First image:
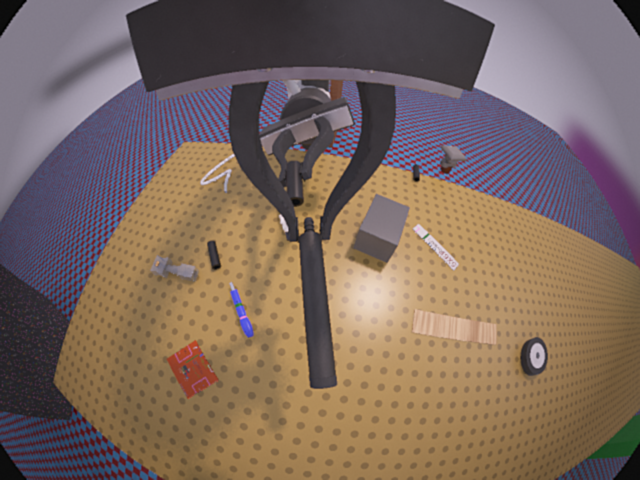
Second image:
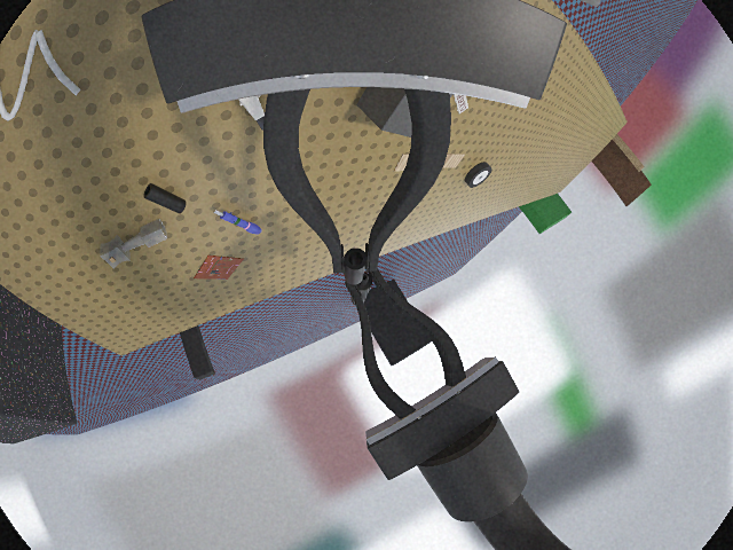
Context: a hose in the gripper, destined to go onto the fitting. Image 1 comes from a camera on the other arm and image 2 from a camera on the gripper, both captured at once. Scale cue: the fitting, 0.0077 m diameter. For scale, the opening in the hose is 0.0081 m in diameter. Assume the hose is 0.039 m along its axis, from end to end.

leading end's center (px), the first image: [295, 202]
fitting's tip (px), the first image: [308, 219]
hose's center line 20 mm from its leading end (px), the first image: [294, 182]
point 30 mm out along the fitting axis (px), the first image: [305, 186]
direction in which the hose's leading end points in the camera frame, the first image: [0.09, 0.89, -0.45]
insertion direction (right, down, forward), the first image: [0.09, 0.89, -0.44]
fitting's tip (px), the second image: [364, 277]
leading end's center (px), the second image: [353, 275]
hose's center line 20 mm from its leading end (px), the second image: [354, 268]
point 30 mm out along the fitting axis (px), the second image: [367, 266]
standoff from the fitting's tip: 16.3 mm
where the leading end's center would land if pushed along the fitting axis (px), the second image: [353, 281]
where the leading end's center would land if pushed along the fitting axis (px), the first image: [296, 220]
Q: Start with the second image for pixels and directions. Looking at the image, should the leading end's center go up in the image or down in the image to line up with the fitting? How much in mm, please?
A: 3.2 mm up
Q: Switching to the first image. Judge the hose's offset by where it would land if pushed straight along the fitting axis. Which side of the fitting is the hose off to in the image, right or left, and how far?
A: Left, 8.8 mm
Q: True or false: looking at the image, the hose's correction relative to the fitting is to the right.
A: True
